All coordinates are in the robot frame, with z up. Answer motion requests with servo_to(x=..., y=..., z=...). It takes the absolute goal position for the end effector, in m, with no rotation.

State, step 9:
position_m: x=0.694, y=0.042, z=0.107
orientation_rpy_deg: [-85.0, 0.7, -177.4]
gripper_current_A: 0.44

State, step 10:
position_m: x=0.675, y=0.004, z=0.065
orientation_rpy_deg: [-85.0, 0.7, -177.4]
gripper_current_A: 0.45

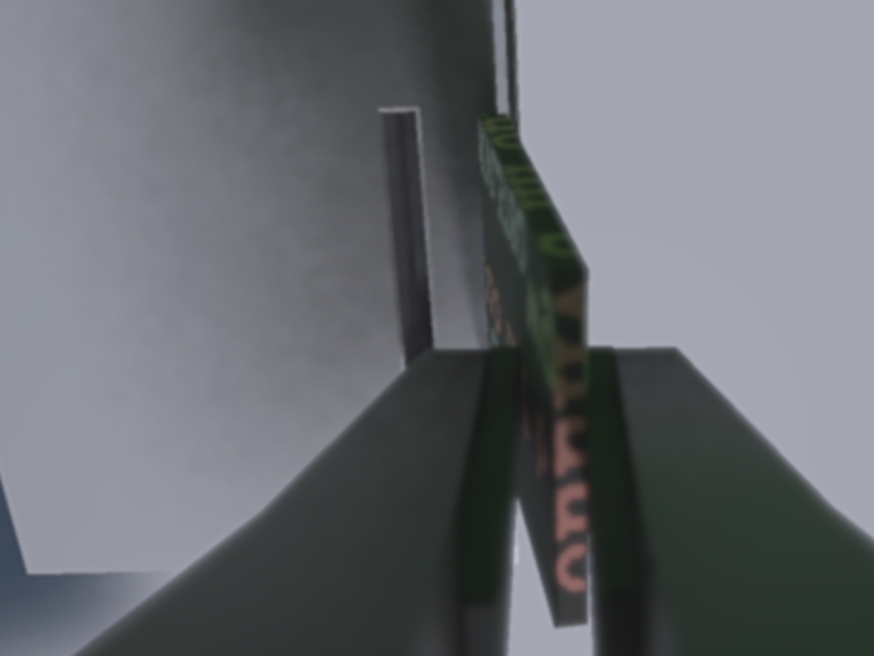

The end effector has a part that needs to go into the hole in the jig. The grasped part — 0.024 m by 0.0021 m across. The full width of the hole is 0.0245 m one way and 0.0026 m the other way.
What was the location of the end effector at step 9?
x=0.694, y=0.042, z=0.107

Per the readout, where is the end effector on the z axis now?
0.065 m
